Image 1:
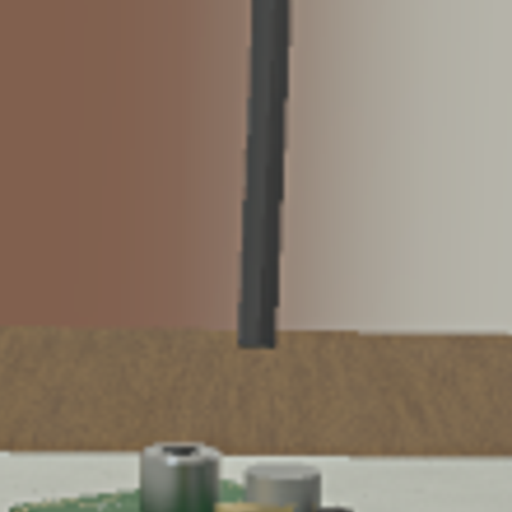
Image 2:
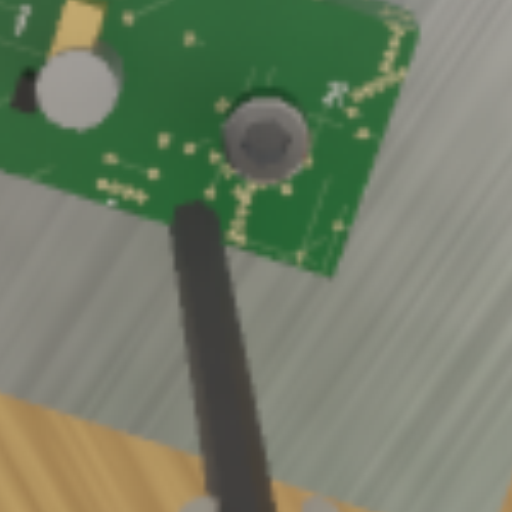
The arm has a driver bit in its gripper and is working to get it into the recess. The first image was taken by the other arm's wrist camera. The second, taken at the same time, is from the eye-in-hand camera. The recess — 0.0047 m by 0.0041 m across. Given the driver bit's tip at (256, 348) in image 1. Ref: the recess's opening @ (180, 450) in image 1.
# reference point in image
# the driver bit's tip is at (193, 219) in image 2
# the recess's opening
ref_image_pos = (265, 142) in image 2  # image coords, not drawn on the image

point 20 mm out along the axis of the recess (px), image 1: (182, 249)
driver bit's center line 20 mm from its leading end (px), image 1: (265, 144)
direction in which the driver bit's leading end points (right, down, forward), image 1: [-0.04, 1.00, -0.03]
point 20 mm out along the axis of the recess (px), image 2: (262, 200)
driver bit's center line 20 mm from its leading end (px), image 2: (215, 346)
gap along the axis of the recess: 10.5 mm
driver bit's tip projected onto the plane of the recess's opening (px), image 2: (199, 188)
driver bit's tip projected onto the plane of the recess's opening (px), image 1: (254, 452)
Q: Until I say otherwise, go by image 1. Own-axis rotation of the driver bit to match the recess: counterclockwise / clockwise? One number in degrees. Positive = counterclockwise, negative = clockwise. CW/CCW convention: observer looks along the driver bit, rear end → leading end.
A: -2
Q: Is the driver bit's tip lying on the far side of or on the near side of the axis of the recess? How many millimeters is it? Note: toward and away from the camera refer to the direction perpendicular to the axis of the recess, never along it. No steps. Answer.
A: 0.5 mm to the near side
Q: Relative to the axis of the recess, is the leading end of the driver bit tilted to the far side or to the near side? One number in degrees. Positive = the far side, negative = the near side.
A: -14
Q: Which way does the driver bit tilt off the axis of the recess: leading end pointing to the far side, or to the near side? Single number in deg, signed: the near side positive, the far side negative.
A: 14
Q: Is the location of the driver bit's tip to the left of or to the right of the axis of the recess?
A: right
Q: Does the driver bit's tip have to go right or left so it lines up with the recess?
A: left
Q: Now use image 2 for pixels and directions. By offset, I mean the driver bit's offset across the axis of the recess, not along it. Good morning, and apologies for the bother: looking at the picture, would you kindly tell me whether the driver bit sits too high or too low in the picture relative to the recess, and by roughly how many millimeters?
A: Too low, by 4.2 mm
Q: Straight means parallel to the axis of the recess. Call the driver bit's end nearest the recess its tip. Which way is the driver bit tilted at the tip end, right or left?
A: Left
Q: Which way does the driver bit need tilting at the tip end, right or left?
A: Right
